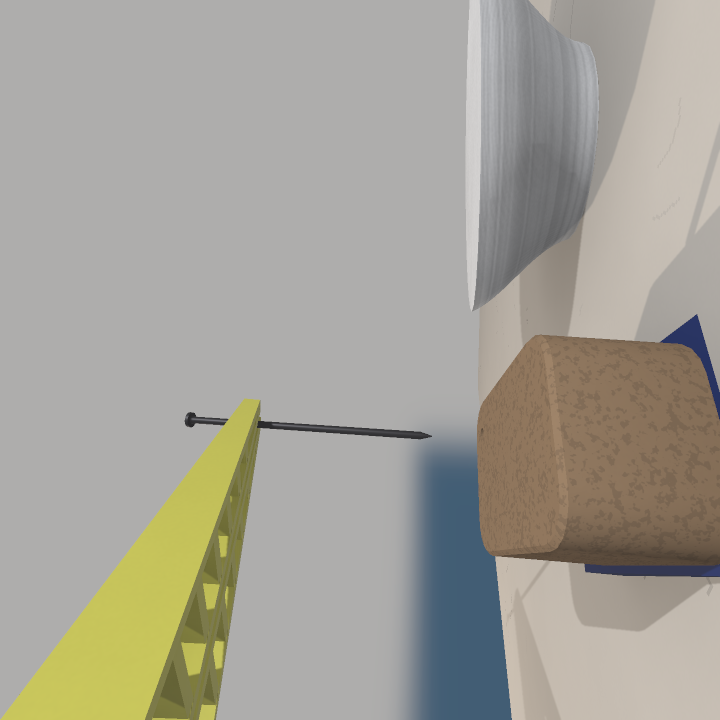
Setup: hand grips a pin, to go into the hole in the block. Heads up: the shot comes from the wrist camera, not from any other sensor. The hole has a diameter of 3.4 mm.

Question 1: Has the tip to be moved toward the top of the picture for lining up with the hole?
Yes

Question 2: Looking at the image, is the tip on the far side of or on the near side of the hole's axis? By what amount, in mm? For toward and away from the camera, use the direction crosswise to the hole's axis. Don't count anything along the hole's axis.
1.7 mm to the far side

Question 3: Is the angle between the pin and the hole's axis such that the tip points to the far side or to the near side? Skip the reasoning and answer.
Near side
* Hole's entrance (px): x=482, y=434
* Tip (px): x=432, y=436
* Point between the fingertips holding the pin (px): x=252, y=413
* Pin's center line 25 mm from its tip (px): x=346, y=430
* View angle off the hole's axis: 76°
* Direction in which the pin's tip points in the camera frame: [0.98, 0.03, -0.22]
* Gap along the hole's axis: 13.6 mm
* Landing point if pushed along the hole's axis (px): x=480, y=439
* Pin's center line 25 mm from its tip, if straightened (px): x=344, y=429
